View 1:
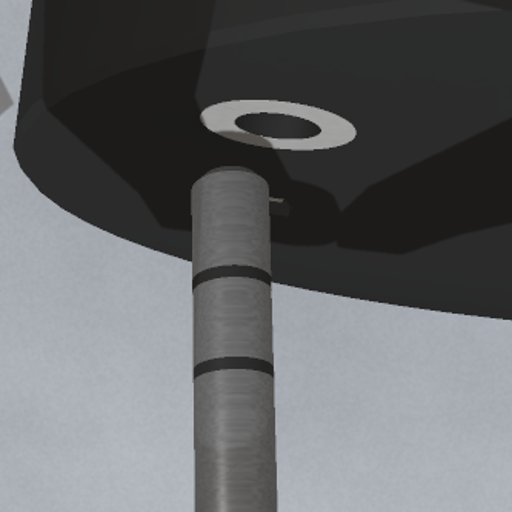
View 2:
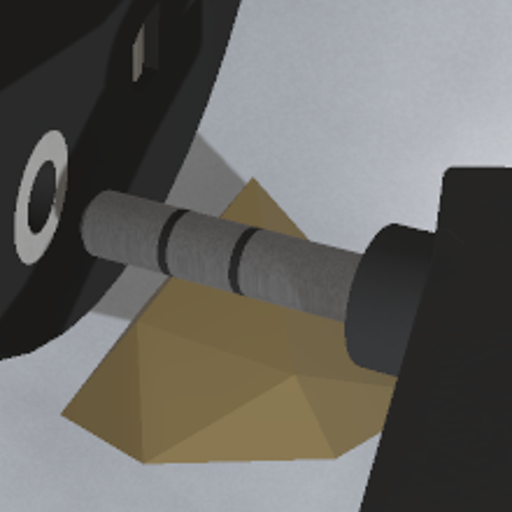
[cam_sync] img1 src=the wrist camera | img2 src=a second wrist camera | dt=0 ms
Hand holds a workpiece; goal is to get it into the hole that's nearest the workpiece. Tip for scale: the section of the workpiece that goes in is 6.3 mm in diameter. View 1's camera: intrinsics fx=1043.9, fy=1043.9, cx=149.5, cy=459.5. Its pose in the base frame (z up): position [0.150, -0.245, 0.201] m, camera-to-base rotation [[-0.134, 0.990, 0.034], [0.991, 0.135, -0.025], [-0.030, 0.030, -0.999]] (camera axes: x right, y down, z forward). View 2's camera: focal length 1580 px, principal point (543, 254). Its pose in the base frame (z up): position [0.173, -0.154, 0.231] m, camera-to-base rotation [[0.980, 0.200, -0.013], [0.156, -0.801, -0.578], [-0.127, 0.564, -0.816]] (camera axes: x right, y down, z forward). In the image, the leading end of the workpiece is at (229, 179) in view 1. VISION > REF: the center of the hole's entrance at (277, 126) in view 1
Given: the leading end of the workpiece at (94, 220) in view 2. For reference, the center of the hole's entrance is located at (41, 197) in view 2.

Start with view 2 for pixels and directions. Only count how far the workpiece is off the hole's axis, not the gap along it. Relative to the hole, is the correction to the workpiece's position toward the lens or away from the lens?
Toward the lens
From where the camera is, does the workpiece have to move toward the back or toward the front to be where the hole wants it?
front
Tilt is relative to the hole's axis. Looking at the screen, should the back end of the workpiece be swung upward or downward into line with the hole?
upward
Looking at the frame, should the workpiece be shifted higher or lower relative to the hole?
Higher
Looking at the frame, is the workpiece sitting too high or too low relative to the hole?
Too low
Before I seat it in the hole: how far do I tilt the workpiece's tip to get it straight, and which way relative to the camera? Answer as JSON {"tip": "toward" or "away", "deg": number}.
{"tip": "toward", "deg": 17}
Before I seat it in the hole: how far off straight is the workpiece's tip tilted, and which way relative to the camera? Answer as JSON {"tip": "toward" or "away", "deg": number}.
{"tip": "away", "deg": 17}
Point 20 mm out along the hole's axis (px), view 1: (243, 373)
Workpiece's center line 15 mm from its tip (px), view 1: (233, 351)
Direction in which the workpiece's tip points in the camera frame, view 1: [0.00, -0.97, 0.23]
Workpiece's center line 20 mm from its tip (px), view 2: (280, 269)
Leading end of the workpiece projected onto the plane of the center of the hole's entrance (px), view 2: (52, 212)
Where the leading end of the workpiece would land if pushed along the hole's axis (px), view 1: (236, 129)
